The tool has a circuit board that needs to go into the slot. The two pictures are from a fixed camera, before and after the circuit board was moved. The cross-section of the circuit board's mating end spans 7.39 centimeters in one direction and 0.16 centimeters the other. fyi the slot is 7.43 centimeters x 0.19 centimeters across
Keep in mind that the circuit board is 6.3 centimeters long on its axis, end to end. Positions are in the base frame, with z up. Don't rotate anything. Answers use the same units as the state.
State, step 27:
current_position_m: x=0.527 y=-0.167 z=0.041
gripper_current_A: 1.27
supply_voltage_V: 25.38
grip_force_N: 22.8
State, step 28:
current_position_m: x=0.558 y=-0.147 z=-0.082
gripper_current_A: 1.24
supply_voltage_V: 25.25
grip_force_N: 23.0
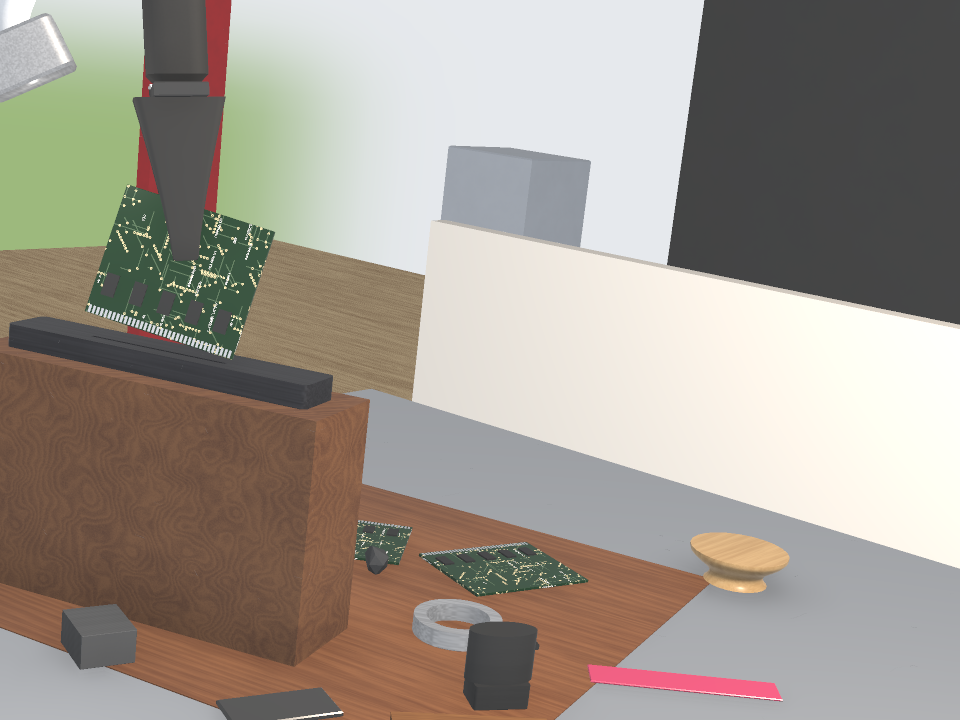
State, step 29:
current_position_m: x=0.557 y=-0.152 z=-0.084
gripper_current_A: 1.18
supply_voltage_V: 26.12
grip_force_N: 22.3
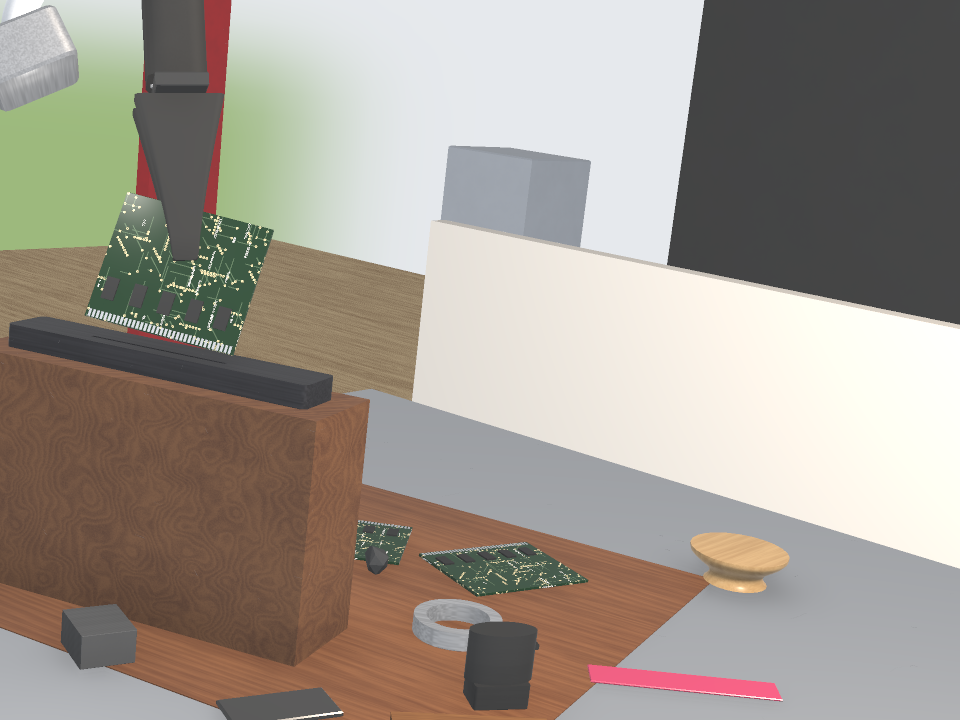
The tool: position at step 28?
x=0.558 y=-0.147 z=-0.082
